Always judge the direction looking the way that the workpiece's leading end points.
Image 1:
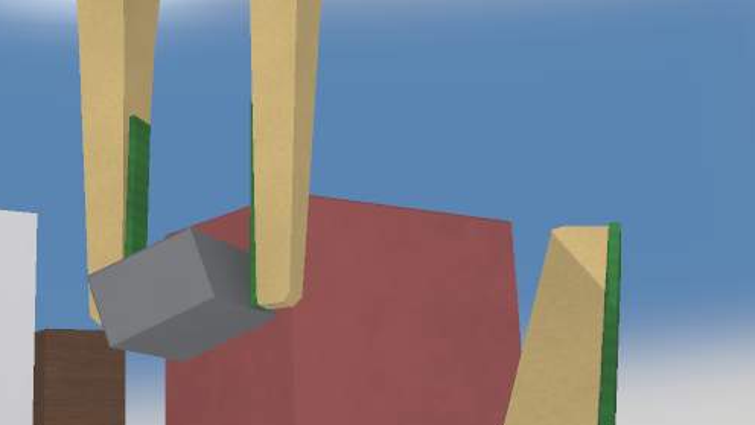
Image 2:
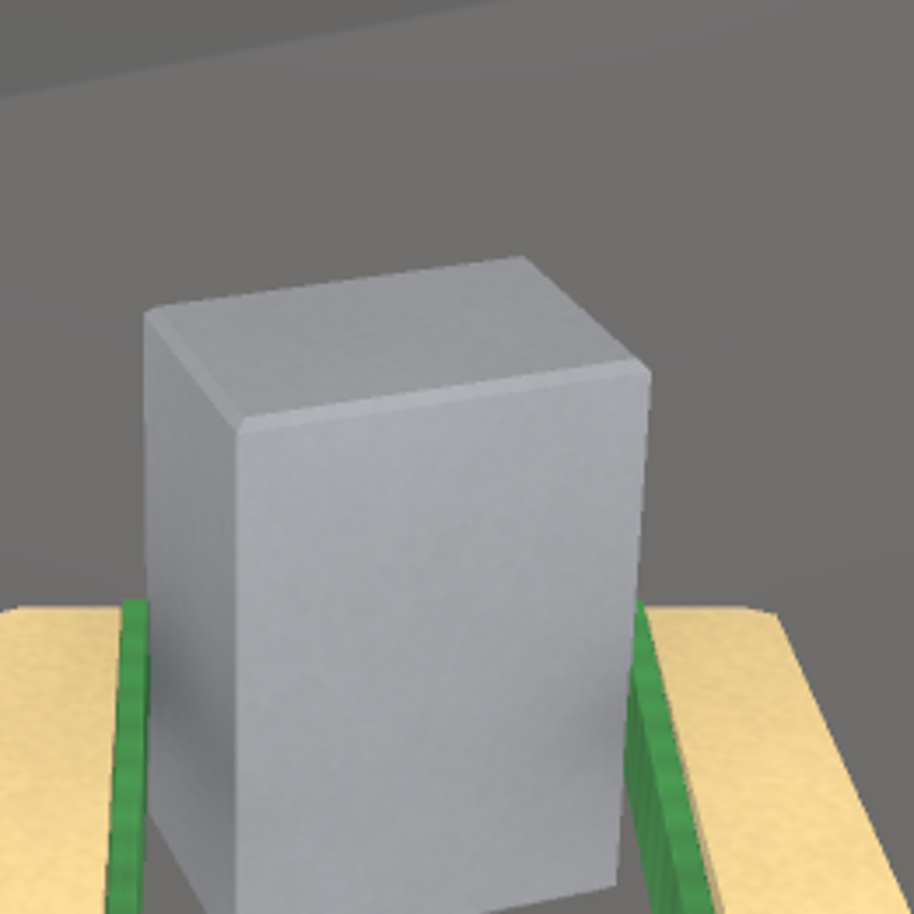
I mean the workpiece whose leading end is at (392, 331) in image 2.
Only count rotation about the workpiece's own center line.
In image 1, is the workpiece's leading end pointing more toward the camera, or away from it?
Toward
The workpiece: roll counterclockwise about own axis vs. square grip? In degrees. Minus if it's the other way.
-19
